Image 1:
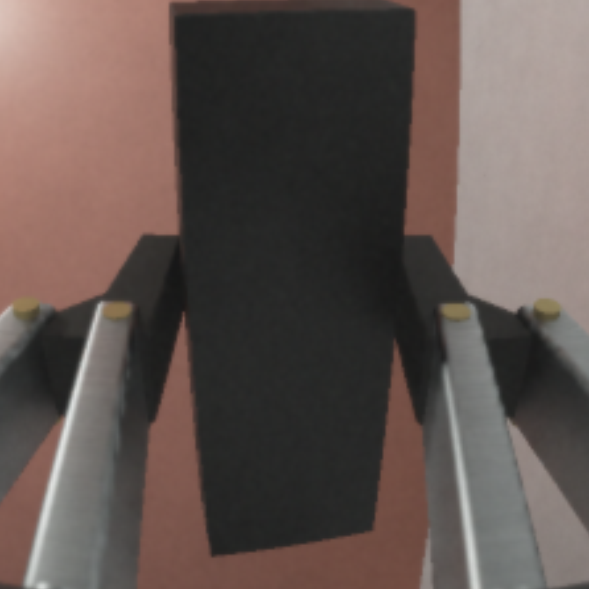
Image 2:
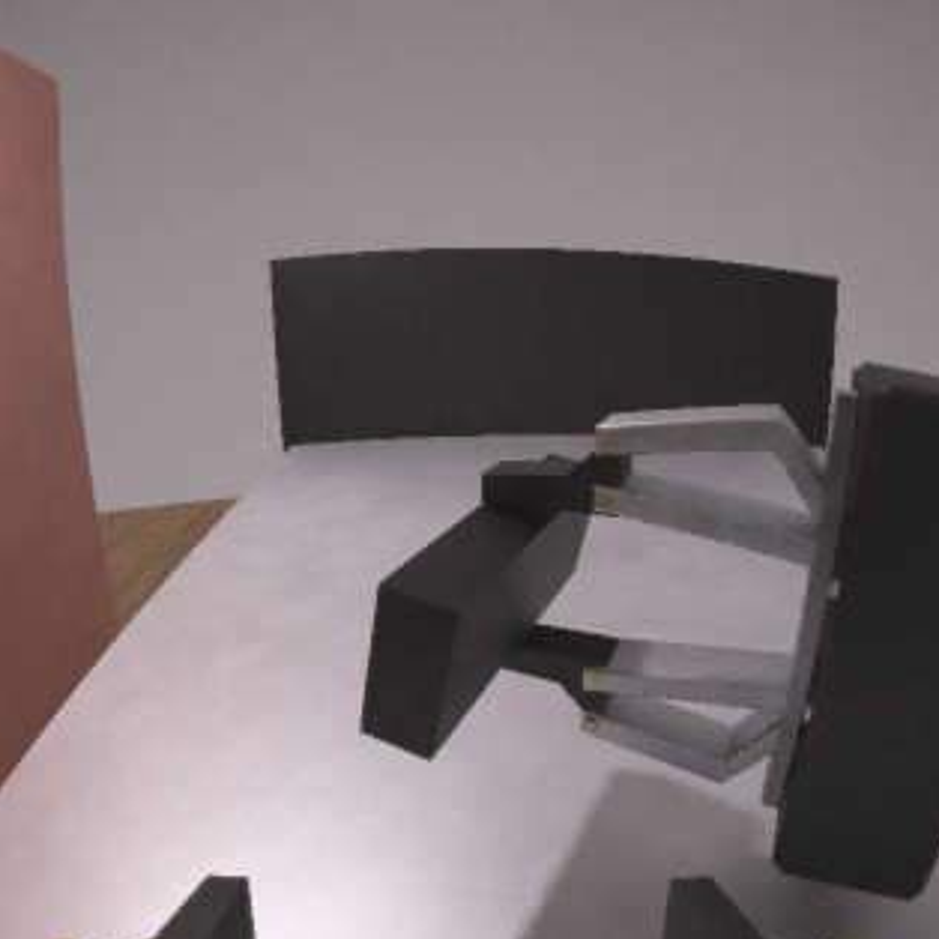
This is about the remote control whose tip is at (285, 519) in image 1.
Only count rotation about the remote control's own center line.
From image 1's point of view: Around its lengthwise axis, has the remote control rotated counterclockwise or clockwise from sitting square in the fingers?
counterclockwise
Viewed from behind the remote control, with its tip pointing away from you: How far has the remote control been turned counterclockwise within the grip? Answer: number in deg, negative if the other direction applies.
12
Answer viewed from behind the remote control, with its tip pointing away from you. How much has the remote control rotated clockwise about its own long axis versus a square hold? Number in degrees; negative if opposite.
-12
